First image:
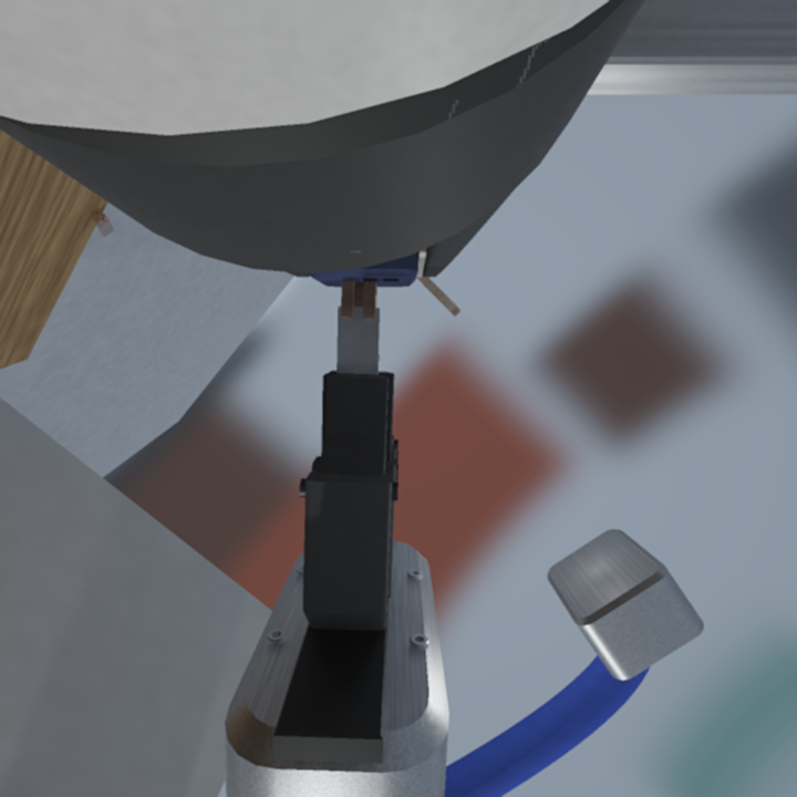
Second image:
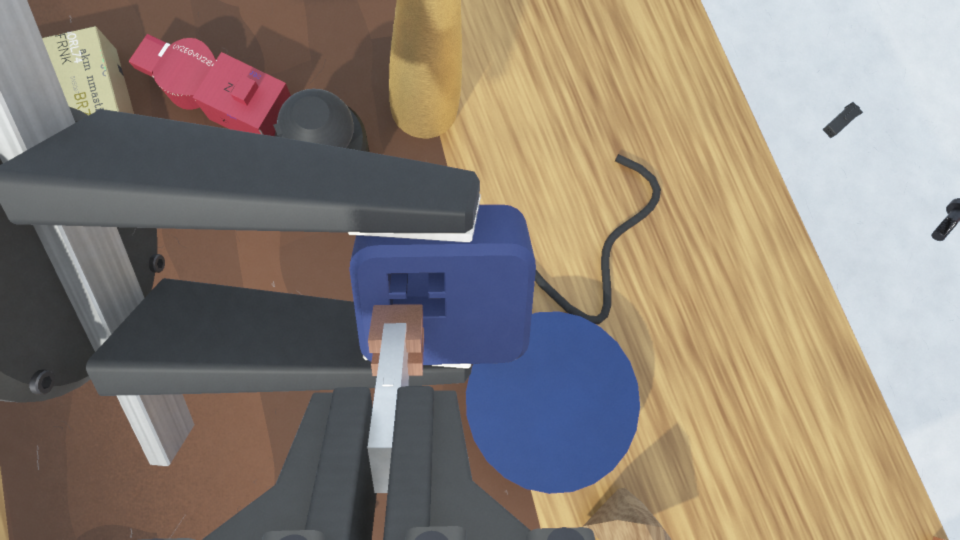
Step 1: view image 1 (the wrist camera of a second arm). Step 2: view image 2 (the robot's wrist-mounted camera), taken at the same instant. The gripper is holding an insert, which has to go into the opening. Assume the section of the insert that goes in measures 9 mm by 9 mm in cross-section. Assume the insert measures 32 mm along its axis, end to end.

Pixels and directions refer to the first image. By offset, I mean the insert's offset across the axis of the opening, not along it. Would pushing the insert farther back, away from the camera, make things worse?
No

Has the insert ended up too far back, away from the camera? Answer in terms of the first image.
No

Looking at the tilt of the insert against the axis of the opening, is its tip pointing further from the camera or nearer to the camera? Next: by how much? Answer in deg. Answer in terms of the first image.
1 degree further

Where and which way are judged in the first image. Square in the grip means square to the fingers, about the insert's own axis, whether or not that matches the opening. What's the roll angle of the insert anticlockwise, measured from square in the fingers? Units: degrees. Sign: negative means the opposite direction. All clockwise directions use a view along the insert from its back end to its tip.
0

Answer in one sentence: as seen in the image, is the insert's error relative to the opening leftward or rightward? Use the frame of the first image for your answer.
Its error is leftward.

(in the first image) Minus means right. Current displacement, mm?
5.5 mm

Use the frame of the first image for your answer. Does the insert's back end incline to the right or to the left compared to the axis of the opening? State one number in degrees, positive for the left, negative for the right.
2
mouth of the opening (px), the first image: (380, 280)
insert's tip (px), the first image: (360, 282)
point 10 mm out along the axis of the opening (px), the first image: (380, 316)
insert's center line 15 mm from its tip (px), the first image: (358, 338)
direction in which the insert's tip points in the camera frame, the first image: [0.04, -0.99, -0.13]
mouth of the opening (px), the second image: (417, 296)
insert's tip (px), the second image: (399, 321)
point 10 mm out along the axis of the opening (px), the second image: (415, 331)
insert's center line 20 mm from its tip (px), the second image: (391, 405)
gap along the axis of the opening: 1.0 mm
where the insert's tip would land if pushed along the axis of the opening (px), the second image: (400, 318)
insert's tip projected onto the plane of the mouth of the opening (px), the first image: (360, 279)
